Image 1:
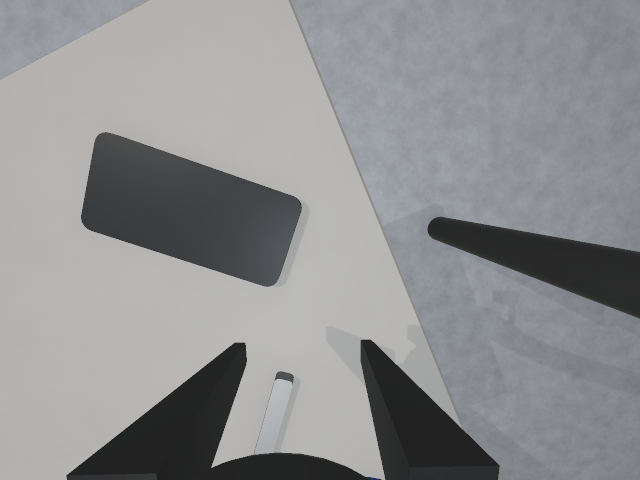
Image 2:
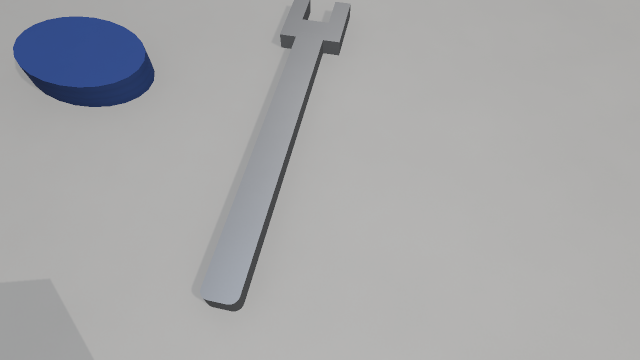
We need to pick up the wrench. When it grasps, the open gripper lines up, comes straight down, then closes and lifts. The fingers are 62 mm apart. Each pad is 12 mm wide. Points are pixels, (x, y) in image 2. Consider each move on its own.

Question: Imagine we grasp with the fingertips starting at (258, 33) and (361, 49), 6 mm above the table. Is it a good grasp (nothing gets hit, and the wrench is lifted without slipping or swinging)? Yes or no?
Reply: Yes

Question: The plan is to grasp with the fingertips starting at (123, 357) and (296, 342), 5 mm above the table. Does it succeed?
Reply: No.

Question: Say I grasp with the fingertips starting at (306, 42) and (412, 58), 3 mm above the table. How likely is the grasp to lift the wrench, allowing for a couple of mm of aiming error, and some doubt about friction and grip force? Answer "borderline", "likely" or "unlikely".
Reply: unlikely

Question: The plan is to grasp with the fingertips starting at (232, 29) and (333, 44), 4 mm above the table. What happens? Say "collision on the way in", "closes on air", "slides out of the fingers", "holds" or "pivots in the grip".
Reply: collision on the way in

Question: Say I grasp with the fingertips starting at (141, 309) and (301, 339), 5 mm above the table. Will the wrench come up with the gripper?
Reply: No.
